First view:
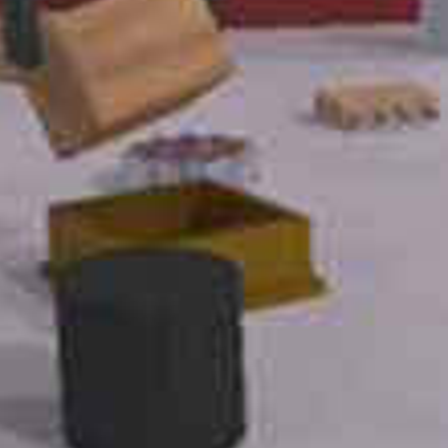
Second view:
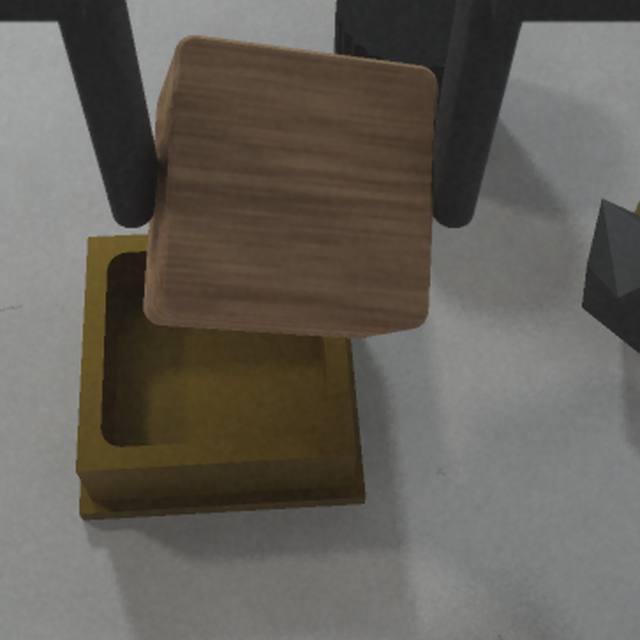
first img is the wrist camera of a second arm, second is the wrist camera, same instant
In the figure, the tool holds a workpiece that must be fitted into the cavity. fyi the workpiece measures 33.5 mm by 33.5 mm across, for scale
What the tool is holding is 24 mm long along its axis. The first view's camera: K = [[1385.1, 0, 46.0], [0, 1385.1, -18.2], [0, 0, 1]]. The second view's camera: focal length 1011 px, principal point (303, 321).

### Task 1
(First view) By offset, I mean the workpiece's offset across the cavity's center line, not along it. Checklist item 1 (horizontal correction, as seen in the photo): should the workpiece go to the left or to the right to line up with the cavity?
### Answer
Right

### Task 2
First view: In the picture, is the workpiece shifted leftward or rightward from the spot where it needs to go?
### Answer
It's shifted leftward.

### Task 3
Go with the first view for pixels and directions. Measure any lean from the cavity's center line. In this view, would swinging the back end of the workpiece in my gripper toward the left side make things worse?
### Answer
Yes

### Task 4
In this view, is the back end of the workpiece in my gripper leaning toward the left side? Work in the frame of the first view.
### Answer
Yes

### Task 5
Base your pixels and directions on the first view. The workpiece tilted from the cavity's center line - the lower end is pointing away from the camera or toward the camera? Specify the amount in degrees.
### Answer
toward, 17°

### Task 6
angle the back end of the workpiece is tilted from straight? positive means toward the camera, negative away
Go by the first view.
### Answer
-17°

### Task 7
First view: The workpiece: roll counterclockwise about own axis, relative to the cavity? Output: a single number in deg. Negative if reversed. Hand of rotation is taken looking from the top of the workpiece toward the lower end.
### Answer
-3

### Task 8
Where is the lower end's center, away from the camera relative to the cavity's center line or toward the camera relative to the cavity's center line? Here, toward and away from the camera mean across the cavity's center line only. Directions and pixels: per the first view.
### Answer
toward
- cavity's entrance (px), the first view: (173, 210)
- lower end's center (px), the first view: (146, 118)
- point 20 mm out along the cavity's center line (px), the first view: (169, 121)
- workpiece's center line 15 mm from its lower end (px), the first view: (115, 54)
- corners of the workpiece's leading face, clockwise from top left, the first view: (58, 163), (102, 128), (238, 70), (184, 109)
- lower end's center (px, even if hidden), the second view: (266, 216)
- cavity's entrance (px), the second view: (214, 339)
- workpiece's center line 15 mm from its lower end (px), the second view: (289, 197)
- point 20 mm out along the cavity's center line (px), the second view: (203, 273)
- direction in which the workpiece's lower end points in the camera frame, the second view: [-0.24, 0.07, 0.97]
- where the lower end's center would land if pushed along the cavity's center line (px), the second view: (270, 298)
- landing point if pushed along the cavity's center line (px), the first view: (151, 226)
